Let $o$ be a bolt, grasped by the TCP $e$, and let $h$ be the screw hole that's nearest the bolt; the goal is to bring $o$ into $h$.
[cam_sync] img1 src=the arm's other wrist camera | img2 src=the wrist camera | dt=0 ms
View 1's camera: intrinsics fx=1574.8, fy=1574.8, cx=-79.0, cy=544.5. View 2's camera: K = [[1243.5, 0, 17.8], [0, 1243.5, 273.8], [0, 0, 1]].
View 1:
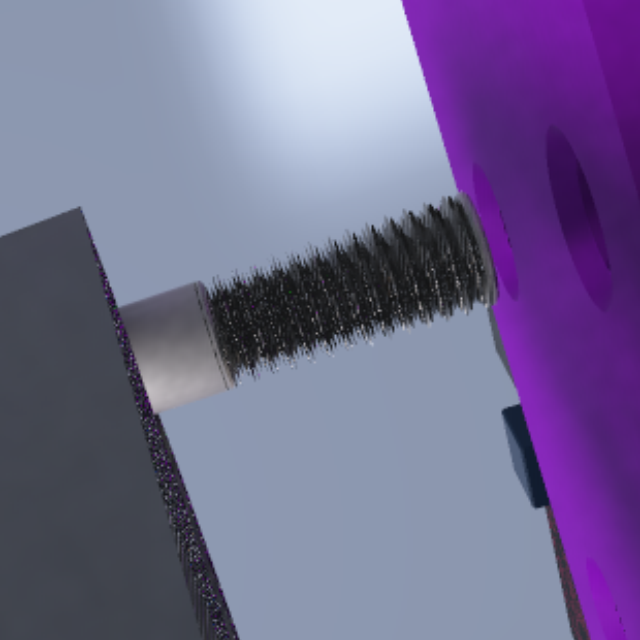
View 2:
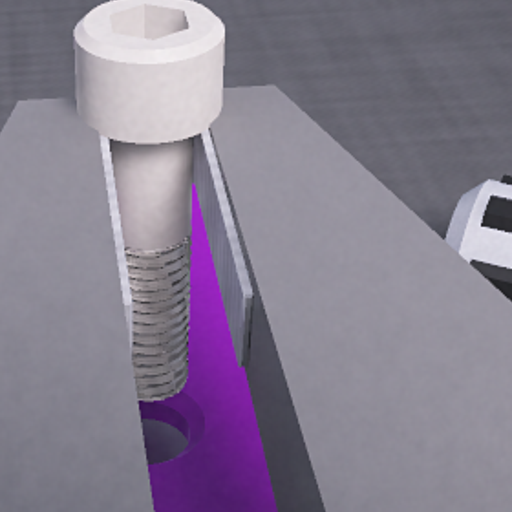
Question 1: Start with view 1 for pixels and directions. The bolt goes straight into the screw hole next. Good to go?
Yes. It's lined up and straight, so slide it straight in.
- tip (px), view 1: (481, 246)
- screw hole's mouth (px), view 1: (577, 219)
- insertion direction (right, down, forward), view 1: [0.93, -0.29, -0.25]
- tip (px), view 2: (148, 377)
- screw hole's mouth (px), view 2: (144, 421)
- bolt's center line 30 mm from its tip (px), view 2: (148, 110)
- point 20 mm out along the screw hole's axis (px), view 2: (143, 262)
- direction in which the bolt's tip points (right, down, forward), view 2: [0.06, 0.81, 0.58]
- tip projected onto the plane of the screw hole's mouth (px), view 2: (148, 422)
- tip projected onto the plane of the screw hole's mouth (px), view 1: (577, 215)
